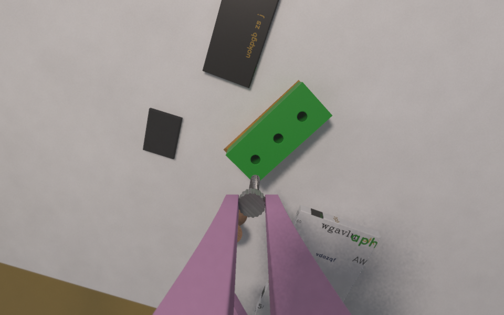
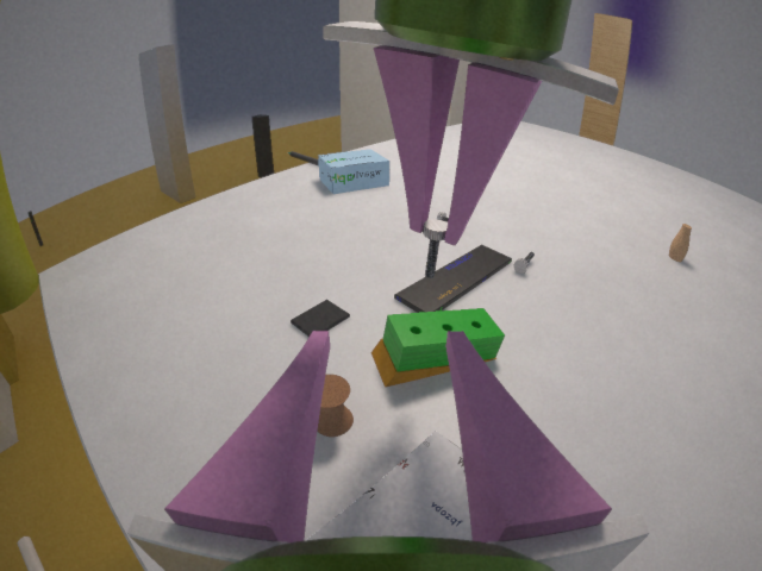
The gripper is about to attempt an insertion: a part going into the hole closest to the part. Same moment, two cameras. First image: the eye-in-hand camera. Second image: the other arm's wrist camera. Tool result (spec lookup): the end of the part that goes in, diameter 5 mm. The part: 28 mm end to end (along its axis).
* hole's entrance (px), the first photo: (255, 159)
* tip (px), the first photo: (255, 179)
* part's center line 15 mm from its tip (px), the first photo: (253, 192)
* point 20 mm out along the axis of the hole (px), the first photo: (255, 169)
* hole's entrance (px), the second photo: (415, 330)
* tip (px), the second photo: (429, 275)
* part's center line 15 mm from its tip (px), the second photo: (433, 249)
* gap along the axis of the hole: 35 mm
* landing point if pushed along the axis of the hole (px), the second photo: (415, 330)
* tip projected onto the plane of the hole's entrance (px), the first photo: (255, 161)

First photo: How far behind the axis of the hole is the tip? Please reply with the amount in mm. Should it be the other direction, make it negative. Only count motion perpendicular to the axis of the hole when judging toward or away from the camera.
+1

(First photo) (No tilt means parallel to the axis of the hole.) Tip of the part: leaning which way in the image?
Right

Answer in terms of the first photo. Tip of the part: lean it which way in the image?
Left

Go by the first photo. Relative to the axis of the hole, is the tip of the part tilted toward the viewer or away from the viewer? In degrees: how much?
5.7 deg toward

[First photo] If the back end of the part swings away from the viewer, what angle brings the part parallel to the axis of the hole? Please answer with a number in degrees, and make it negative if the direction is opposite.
-5.7
